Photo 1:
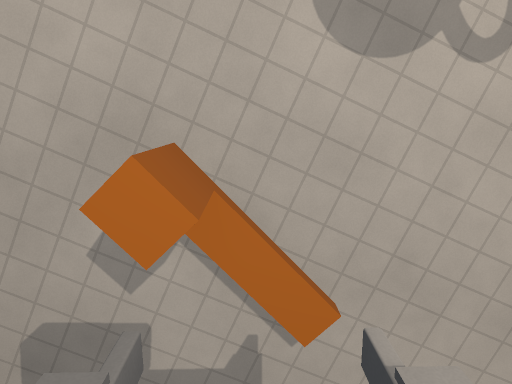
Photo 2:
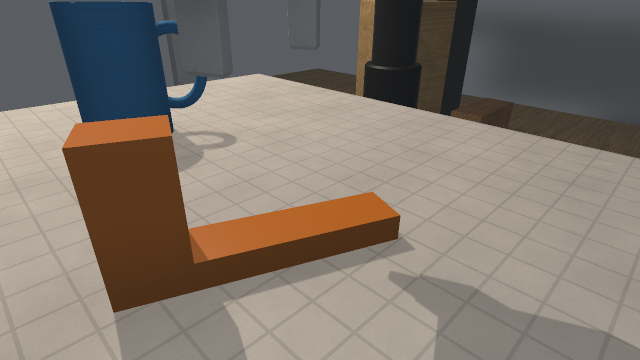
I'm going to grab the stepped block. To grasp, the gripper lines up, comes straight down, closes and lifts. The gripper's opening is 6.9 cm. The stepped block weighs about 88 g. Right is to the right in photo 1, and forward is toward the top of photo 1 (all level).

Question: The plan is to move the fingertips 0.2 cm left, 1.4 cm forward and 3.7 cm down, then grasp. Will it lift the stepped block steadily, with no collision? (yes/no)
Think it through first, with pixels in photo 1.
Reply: Open fingertips: [163, 259] and [330, 257]
Their height above the table: 5.2 cm
Way in: a finger hits the stepped block at [146, 270].
Answer: no
